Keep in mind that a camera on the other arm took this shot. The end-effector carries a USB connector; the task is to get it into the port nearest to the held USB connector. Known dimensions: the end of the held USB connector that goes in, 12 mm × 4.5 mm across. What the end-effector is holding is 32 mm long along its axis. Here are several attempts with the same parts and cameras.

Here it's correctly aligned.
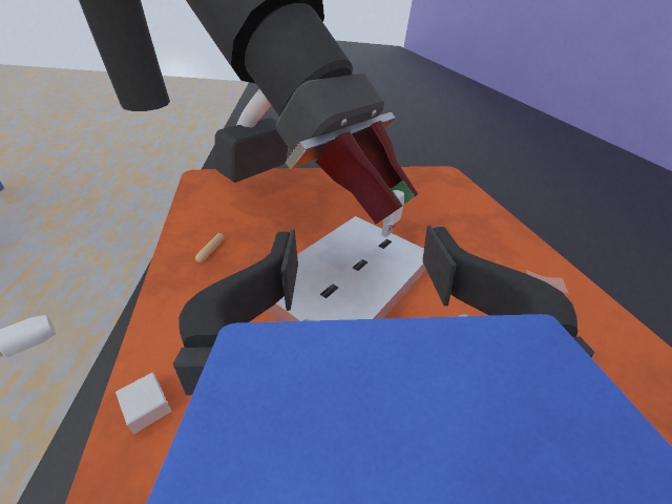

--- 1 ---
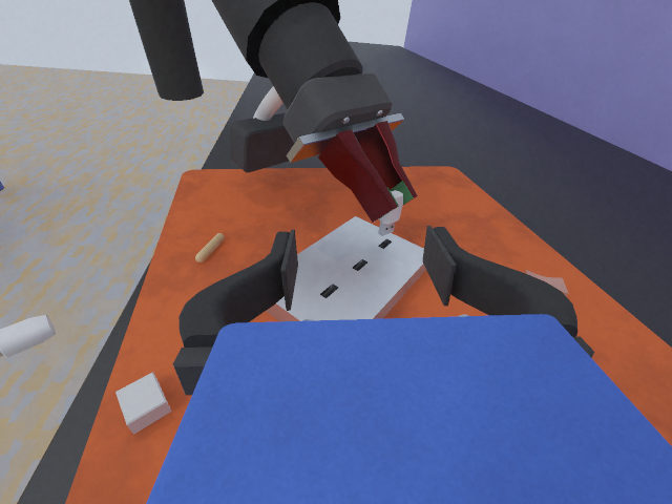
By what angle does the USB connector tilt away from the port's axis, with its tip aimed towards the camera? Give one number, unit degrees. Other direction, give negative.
0
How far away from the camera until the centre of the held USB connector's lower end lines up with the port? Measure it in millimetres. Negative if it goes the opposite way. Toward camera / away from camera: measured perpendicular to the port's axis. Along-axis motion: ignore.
-2.0
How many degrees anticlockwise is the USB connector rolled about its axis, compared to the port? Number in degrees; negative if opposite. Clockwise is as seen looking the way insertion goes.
-15
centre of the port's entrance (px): (385,243)

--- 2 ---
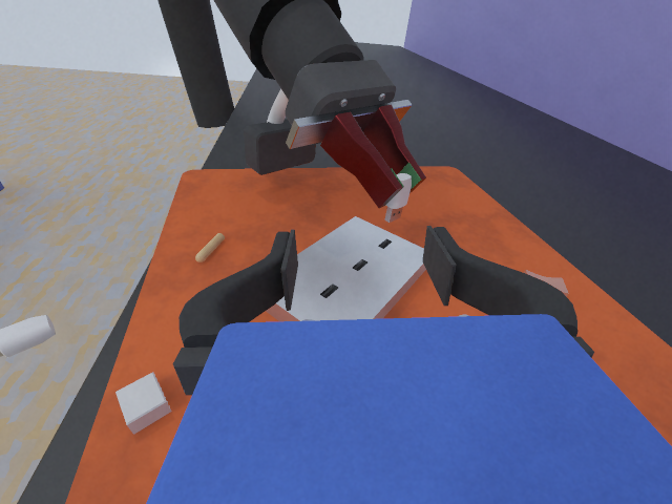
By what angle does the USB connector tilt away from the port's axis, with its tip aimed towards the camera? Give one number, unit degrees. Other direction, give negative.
0
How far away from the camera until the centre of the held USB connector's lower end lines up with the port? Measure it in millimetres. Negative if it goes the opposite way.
1.9
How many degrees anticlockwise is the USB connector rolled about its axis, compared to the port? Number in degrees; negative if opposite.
-12
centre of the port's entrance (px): (385,243)

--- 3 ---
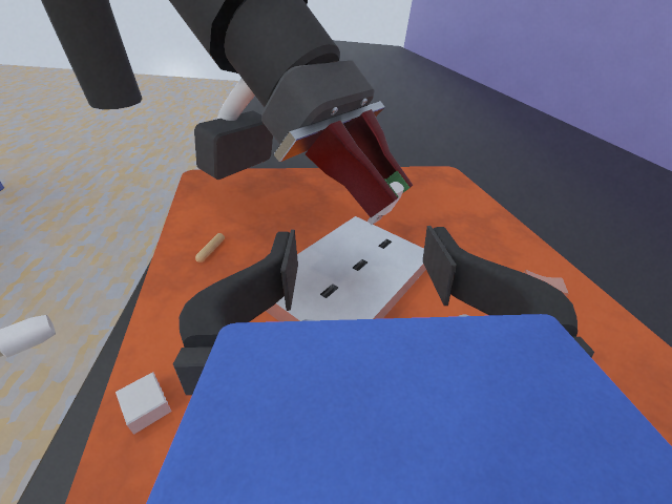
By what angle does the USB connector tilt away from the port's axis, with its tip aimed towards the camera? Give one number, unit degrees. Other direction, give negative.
-8
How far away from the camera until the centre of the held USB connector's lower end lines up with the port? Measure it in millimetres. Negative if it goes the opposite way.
2.6
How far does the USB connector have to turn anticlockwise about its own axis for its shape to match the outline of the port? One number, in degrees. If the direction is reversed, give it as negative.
2
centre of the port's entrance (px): (385,243)

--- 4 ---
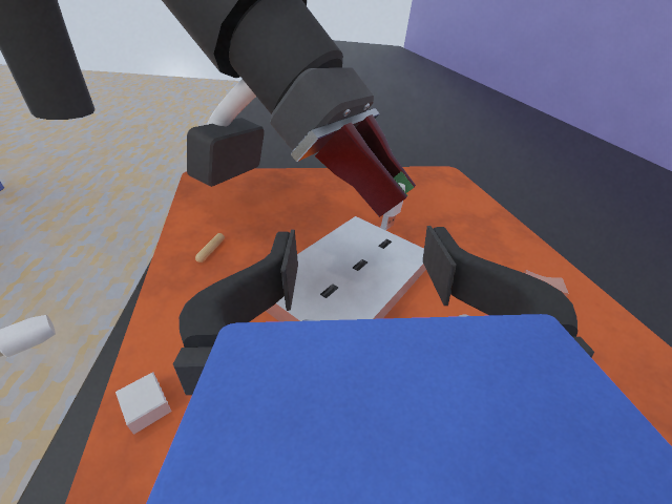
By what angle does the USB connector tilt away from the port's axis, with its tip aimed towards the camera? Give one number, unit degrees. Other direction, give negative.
5
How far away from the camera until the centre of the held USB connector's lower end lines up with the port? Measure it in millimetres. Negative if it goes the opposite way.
-0.7
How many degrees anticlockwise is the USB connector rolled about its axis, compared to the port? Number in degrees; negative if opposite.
0
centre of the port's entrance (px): (385,243)

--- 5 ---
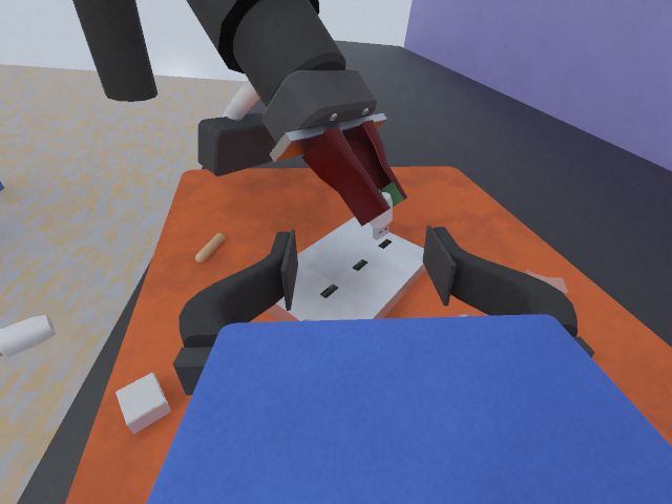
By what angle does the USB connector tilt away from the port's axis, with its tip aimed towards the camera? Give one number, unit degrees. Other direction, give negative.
-6
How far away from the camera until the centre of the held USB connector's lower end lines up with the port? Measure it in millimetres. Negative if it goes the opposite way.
8.3
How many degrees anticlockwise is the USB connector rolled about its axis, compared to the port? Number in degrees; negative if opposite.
-13
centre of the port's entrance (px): (385,243)

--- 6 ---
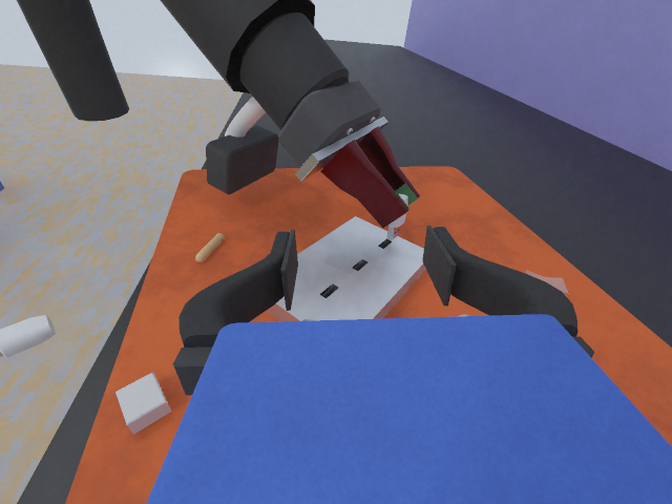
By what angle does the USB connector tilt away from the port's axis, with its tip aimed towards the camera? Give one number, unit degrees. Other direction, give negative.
5
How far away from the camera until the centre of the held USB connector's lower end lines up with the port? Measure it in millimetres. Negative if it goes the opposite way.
-3.6
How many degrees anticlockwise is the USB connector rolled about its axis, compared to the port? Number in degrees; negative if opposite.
1
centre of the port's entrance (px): (385,243)

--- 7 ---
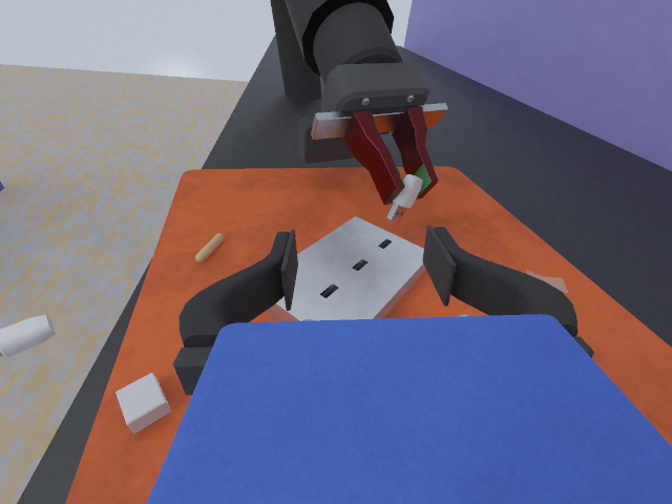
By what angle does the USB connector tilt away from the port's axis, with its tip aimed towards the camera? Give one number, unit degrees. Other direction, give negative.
15
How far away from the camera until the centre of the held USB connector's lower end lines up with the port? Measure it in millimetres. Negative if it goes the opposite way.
0.7
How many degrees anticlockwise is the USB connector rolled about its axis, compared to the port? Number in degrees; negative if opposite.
-14
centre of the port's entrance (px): (385,243)
